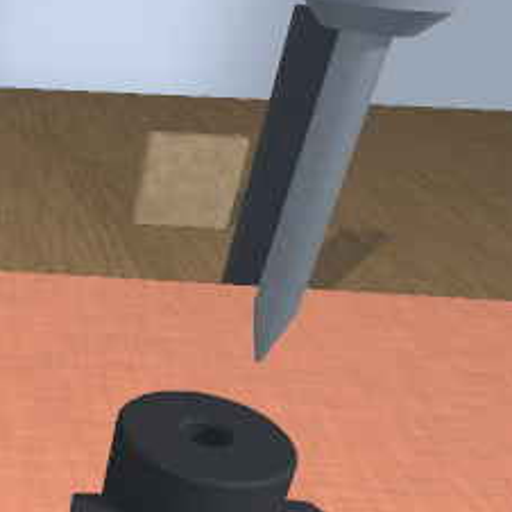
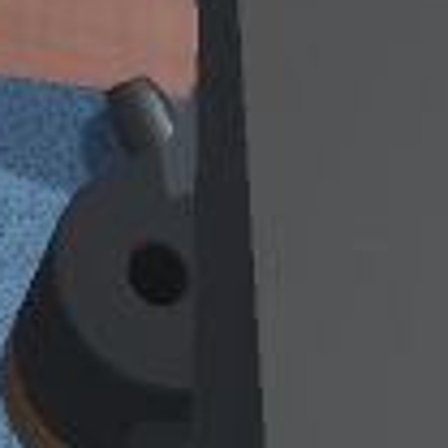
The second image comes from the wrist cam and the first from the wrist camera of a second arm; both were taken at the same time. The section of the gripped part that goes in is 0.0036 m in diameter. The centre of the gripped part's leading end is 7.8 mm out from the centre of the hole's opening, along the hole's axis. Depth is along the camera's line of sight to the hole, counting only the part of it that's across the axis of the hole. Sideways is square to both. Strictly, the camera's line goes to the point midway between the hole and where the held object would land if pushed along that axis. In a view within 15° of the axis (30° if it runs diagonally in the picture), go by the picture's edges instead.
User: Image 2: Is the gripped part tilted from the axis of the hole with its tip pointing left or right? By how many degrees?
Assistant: Right, 1°
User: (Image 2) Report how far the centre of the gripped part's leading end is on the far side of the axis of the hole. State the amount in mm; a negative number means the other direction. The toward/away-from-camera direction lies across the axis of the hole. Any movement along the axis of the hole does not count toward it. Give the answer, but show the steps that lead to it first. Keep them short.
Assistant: Image 2: tip at (171,194), hole at (157,274)
Image 1: tip at (257,361), hole at (205,432)
Let g be the gap along the axis, d the offset away from image 2's camera, and s the offset to the right in image 2
s ≈ -1.9 mm
In image 2 it looks 5.2 mm out along the axis: 0.38 g + 0.93 d + 0.02 s = 5.2
In image 1 it looks 7.5 mm out along the axis: 0.86 g - 0.06 d - 0.5 s = 7.5
Solving: g = 7.8 mm, d = 2.5 mm
=> 2.5
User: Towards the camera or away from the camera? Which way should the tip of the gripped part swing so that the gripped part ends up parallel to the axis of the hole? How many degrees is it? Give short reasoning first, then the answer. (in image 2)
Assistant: If it were straight, the gripped part would be seen about 24° from end-on
It's seen about 26° from end-on
Its rear end leans 26 - 24 = 2° away from the camera, so its tip points towards the camera
=> Away, 2°
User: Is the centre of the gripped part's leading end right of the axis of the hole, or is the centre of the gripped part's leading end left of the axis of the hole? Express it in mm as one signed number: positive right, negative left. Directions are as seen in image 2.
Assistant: -1.9
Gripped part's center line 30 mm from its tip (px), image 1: (371,16)
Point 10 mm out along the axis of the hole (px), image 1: (229,339)
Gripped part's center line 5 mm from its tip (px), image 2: (185,166)
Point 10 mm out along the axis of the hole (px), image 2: (184,228)
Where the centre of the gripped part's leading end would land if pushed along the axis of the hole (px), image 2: (150,231)
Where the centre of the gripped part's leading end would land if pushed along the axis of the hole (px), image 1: (237,432)
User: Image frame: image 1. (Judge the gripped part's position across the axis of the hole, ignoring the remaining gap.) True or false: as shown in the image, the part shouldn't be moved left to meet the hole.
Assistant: False
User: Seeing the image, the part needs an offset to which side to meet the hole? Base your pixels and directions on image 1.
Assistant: The left
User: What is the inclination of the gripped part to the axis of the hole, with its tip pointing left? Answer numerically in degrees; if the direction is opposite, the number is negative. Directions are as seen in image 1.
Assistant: 2
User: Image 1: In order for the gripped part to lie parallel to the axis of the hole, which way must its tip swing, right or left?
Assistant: Right
